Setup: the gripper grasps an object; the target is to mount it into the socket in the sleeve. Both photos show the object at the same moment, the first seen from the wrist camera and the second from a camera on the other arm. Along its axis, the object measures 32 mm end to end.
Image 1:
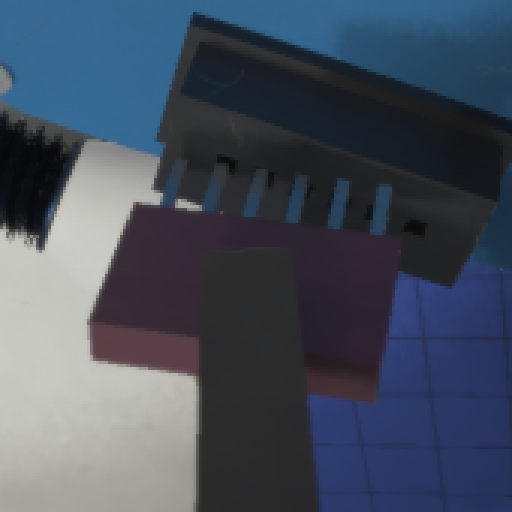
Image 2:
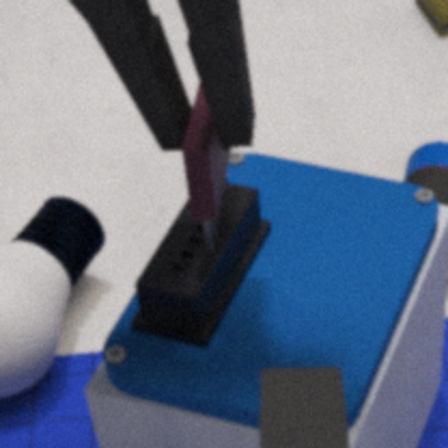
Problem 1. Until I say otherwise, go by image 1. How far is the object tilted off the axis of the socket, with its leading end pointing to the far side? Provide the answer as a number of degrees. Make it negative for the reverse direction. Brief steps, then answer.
Leading end at [282, 176]
10 mm back along its center line: [268, 229]
If it were straight, that would be at [268, 229]
The difference has a component of 0.0 px to the near side
At about 6.3 px/mm, that's 0.0 / 6.3 = 0.0 mm
Its back end leans asin(0.0 / 10) = 0° that way
So: 0
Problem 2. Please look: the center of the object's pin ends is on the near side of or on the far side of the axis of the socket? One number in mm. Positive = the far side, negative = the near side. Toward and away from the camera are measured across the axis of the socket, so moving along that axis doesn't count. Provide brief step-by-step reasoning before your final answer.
Image 1: leading end at [282, 176], socket at [320, 197]
Image 2: leading end at [217, 214], socket at [198, 233]
Let g be the gap along the axis, d the offset away from image 1's camera, and s the offset to the right in image 1
s ≈ -5.2 mm
In image 1 it looks -1.4 mm out along the axis: 0.65 g + 0.76 d + 0.02 s = -1.4
In image 2 it looks 5.5 mm across the axis (right is positive): -0.92 d - 0.38 s = 5.5
Solving: g = 2.5 mm, d = -3.8 mm
So: -3.8
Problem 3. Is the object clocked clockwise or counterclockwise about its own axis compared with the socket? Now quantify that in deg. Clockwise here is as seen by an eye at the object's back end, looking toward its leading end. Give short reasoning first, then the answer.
Across its leading end, its midline runs from [176, 163] to [391, 190]
Matched to the socket, that would run from [178, 142] to [385, 211]
So it's rolled about 14° counterclockwise
So: counterclockwise, 14 degrees
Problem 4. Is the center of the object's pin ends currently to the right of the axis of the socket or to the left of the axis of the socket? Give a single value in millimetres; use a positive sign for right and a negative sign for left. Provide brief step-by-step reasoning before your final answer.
Leading end at [282, 176], socket at [320, 197]
Gap along the axis ≈ 2.4 mm
Pushed straight in, it lands at [285, 164]
Its miss has a component of 41.8 px left
Scale that way ≈ 7.98 px/mm
Offset = 41.8 / 7.98 = 5.2 mm
So: -5.2
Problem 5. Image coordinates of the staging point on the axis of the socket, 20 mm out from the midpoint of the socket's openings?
[295, 306]
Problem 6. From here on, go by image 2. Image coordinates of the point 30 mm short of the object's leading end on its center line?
[206, 115]
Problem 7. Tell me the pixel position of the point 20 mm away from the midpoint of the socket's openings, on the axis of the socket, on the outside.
[189, 169]
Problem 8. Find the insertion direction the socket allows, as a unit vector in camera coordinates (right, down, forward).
[0.04, 0.64, 0.77]
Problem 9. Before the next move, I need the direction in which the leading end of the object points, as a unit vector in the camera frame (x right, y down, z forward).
[0.04, 0.64, 0.77]
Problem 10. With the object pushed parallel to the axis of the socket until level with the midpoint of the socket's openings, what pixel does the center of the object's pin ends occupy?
[218, 221]
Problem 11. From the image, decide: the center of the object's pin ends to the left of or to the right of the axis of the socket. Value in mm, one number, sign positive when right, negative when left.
5.5
